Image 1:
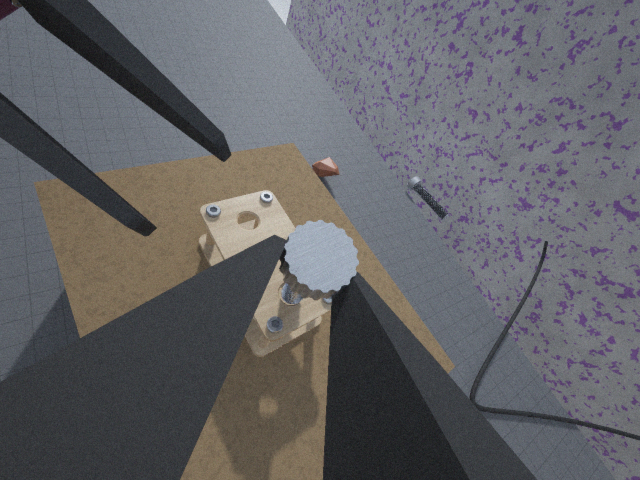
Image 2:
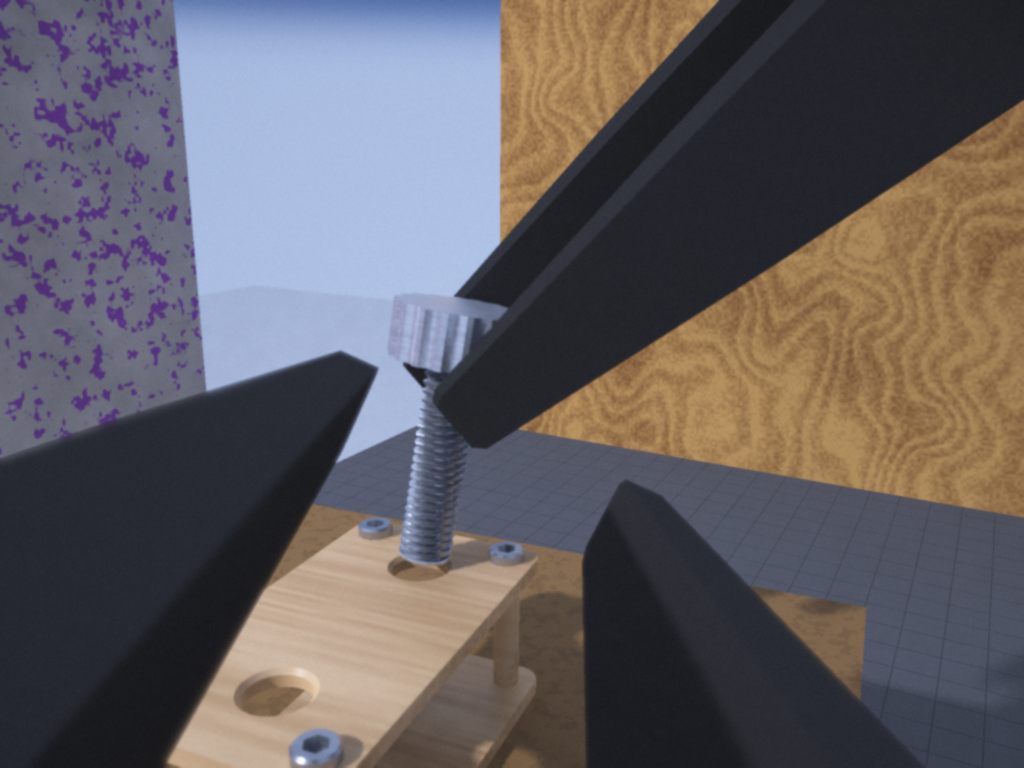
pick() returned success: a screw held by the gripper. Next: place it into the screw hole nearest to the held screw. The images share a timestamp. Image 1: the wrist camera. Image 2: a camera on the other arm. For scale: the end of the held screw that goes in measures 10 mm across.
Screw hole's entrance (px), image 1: (290, 293)
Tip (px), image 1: (291, 294)
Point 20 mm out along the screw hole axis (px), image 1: (303, 273)
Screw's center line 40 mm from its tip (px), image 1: (316, 262)
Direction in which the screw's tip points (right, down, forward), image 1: [-0.28, 0.41, 0.87]
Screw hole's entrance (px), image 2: (419, 566)
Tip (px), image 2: (424, 555)
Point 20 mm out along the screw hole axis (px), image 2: (417, 464)
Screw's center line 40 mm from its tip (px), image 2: (456, 346)
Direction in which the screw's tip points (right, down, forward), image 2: [-0.16, 0.96, 0.21]
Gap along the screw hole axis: 1.8 mm
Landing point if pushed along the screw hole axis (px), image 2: (424, 564)
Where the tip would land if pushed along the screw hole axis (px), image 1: (290, 295)
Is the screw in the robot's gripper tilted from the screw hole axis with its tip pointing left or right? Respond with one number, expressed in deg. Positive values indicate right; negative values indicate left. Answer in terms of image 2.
-9
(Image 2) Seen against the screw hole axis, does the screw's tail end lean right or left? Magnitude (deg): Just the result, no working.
Right, 9 degrees
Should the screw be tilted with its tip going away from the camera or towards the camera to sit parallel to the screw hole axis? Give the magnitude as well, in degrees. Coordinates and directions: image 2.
Away, 2 degrees
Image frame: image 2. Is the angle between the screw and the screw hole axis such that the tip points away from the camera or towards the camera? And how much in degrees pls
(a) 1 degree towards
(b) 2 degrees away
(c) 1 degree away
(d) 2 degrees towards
d
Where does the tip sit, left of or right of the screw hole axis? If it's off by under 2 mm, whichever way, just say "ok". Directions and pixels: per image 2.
ok
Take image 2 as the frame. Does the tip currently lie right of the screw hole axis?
Yes
